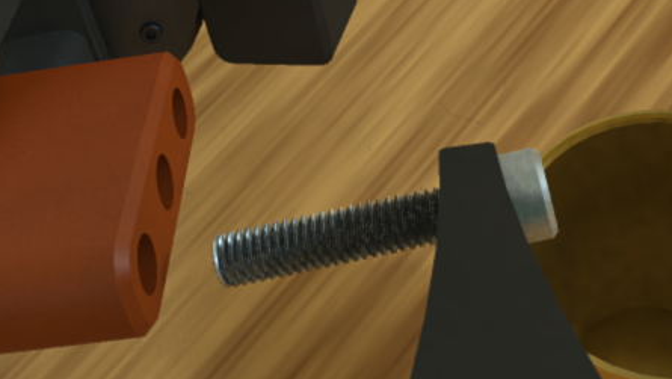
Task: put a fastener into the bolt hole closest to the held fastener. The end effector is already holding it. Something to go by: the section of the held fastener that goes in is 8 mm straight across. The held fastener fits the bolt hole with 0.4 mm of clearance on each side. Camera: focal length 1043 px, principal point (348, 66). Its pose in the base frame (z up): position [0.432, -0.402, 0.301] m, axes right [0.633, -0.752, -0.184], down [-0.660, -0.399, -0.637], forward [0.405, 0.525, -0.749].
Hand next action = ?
Swing the fastener's rear end 5° toward the bottom of the picture and 5° away from the viewer, pivoting on its leading end. Shift the fastener 0.9 mm toward the top of the picture and 3.0 mm toward the viewer. Then slide it straight in.
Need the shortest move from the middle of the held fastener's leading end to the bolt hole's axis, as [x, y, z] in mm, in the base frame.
[-0.5, -0.6, 3.0]
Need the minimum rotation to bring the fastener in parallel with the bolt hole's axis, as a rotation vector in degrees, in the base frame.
[5, 4, -2]
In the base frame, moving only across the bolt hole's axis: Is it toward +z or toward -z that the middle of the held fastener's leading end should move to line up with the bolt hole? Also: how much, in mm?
3.0 mm +z
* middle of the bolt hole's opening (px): (147, 264)
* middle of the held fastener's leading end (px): (221, 261)
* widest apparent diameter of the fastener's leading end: 55 px
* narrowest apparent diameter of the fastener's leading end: 17 px
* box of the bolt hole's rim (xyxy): [137, 233, 157, 295]
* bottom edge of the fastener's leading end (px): (226, 288)
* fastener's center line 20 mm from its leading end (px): (357, 232)
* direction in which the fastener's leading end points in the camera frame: [-0.96, 0.23, 0.16]
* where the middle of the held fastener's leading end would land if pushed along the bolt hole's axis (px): (154, 270)
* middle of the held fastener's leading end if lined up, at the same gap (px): (215, 255)
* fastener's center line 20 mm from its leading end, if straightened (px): (360, 243)
